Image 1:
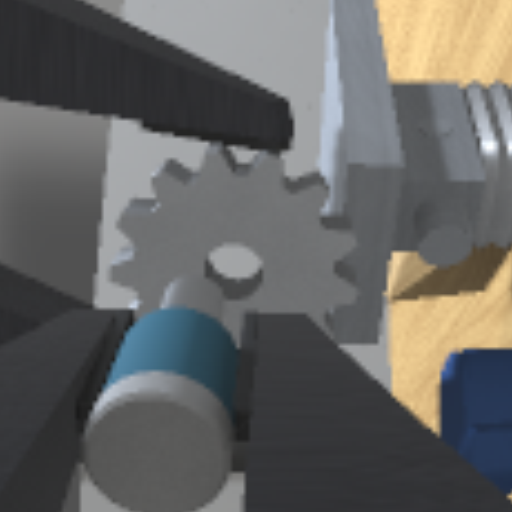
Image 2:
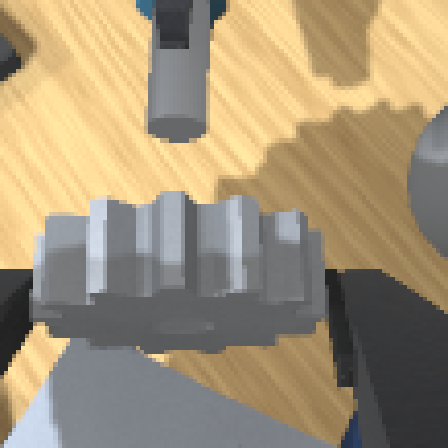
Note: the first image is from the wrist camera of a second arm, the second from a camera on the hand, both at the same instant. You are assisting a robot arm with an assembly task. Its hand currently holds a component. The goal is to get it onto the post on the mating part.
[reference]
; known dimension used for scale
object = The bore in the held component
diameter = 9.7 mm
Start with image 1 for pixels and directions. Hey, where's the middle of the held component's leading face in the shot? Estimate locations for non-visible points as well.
(233, 272)
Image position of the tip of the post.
(194, 303)
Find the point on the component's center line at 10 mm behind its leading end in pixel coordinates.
(236, 257)
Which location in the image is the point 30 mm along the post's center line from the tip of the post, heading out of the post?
(208, 246)
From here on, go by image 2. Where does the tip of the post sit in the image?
(176, 129)
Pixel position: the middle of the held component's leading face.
(178, 242)
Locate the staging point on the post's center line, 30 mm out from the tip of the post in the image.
(170, 326)
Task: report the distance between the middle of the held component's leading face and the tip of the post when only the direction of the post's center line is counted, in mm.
16.1 mm
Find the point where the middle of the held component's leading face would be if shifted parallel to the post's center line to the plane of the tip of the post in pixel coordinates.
(181, 143)
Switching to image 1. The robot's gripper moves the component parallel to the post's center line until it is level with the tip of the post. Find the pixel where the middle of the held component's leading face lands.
(228, 305)
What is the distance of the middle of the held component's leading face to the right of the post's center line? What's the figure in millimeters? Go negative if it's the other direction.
5.0
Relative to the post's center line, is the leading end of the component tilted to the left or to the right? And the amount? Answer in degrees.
left, 0.6 deg
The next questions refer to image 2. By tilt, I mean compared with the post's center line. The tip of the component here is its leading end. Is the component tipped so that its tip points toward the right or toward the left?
Its tip points toward the left.
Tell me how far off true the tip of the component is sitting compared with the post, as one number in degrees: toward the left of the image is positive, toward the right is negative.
2.1°
